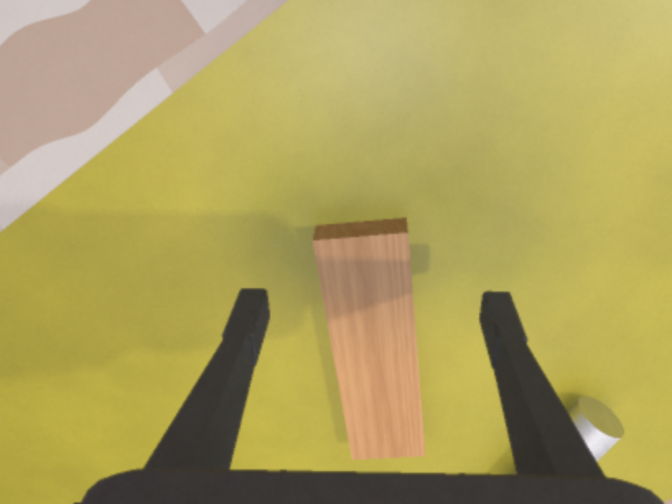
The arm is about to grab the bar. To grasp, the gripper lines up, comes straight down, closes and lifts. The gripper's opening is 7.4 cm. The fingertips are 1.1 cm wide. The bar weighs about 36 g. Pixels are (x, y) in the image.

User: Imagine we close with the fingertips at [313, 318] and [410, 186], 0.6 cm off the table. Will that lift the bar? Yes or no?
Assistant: No
